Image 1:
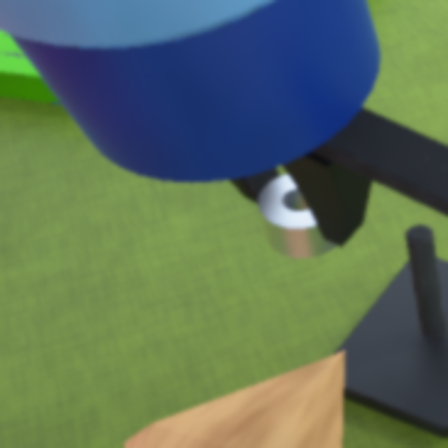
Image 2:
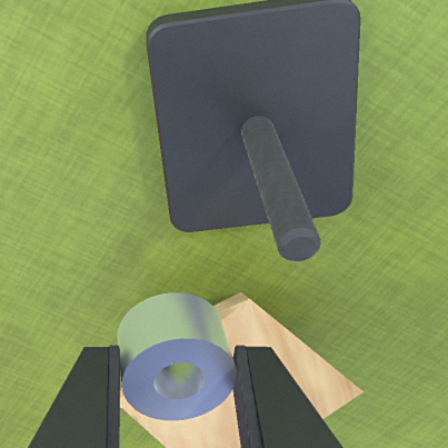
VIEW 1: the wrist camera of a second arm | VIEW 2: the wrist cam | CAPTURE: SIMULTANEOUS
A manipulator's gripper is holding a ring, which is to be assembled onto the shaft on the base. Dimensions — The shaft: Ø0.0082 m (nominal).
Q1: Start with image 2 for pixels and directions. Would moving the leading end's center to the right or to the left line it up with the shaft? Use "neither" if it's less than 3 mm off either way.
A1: Right
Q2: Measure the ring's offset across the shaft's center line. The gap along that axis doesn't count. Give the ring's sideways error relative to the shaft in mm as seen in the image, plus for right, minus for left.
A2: -27.9 mm
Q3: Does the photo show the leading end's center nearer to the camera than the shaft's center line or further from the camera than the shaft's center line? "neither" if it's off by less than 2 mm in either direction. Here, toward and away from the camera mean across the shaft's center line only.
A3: Further
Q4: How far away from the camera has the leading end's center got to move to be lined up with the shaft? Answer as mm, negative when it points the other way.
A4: -13.1
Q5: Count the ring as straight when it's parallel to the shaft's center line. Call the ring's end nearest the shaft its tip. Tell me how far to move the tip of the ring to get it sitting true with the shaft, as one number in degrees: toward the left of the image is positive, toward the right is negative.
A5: -5.0°
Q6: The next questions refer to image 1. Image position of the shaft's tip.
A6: [418, 231]
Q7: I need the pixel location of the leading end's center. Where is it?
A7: [305, 231]
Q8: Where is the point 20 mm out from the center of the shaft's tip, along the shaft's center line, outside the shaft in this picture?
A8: [411, 180]
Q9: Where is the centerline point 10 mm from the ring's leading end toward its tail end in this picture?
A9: [301, 205]
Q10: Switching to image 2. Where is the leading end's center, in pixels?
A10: [170, 332]
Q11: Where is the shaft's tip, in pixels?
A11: [300, 248]
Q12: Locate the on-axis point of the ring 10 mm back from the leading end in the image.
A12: [177, 371]
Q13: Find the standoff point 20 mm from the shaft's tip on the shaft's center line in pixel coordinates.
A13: [329, 327]
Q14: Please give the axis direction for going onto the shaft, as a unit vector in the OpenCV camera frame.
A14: [0.00, -0.52, 0.86]
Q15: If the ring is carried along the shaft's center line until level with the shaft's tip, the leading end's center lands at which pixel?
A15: [169, 322]
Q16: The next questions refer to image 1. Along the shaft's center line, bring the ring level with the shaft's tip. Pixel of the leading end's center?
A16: [307, 238]
